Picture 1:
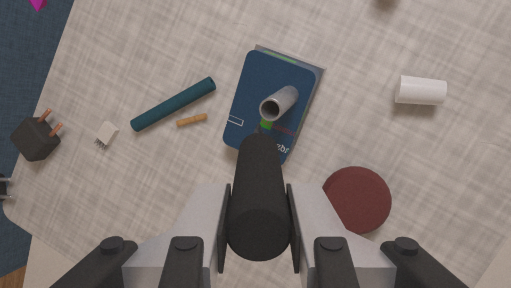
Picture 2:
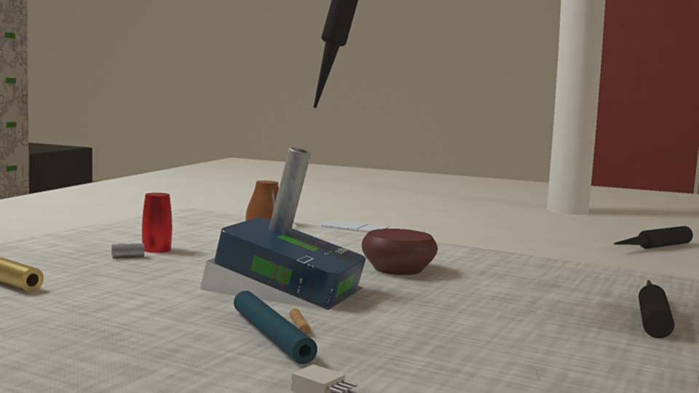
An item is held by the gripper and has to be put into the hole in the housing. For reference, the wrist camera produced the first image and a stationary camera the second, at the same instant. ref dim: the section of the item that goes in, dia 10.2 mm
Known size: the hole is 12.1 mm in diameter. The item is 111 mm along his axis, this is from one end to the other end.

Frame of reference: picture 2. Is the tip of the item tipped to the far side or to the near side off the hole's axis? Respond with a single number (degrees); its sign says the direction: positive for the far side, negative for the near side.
-17
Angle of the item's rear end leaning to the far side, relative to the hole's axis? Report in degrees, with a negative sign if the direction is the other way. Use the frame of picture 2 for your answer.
+17
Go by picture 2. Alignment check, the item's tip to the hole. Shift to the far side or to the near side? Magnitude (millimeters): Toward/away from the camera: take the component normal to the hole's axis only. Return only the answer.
near side, 1.2 mm
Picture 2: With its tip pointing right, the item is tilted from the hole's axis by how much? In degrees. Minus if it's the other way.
-1
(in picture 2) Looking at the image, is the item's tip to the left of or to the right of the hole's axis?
right
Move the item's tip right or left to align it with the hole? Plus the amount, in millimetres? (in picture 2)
left, 2.3 mm
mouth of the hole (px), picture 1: x=270, y=109
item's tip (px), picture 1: x=258, y=124
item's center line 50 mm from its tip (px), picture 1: x=258, y=154
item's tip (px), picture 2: x=314, y=107
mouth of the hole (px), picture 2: x=300, y=150
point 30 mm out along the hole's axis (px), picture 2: x=311, y=106
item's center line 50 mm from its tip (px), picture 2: x=335, y=35
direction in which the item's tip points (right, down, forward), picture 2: [-0.26, 0.96, -0.08]
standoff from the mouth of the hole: 29.5 mm
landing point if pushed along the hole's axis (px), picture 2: x=303, y=151
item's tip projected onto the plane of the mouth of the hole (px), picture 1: x=272, y=113
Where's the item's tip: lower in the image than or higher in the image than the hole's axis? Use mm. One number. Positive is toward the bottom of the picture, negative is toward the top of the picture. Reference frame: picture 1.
+2.2
